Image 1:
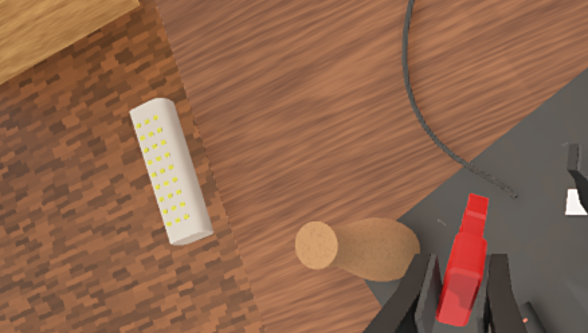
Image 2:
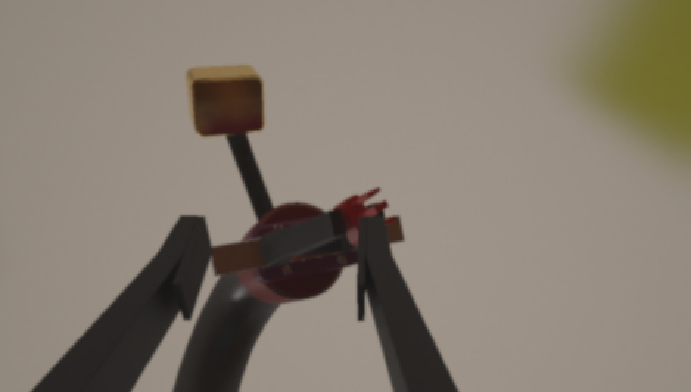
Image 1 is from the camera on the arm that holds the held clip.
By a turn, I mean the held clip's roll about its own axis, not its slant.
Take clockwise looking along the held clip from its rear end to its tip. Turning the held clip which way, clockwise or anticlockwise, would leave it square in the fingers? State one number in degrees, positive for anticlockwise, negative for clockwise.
19
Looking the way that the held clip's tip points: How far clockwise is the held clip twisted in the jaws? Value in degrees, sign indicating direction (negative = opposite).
19
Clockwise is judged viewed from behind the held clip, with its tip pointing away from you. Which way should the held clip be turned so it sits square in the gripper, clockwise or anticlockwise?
Anticlockwise
